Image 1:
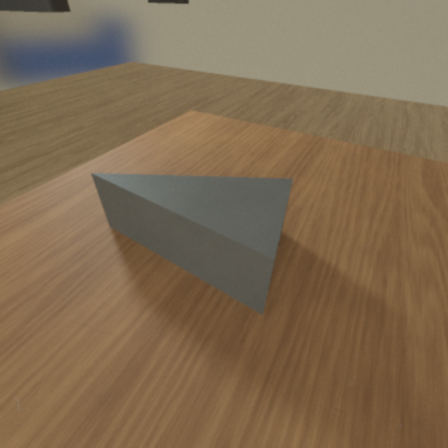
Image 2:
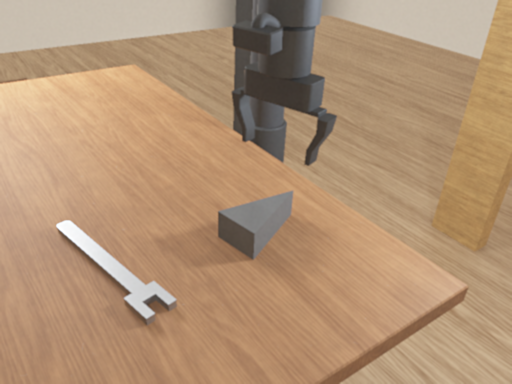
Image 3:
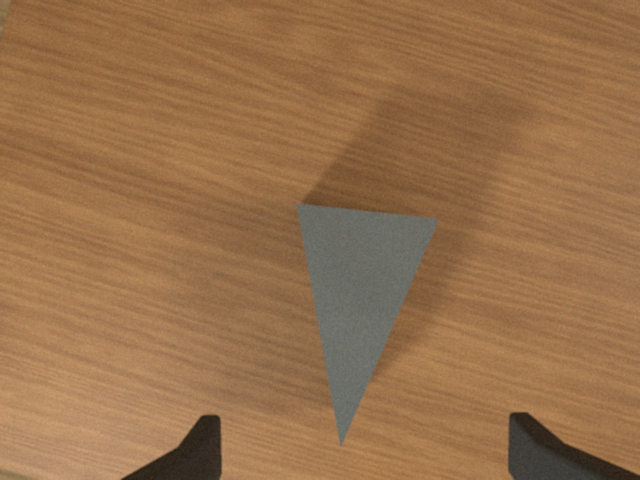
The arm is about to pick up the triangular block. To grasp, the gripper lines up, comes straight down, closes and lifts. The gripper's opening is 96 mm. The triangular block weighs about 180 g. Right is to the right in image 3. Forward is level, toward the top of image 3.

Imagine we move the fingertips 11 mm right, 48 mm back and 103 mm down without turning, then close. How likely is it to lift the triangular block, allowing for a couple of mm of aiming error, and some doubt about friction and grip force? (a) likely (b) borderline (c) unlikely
b

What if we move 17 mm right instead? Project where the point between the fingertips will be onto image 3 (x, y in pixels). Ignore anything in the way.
(415, 444)

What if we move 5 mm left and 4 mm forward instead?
(351, 434)

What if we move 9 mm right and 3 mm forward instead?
(391, 437)

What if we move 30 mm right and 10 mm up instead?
(461, 460)

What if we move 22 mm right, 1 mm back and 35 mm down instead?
(411, 403)

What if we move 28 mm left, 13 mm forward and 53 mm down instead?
(289, 357)

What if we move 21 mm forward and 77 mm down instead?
(350, 325)
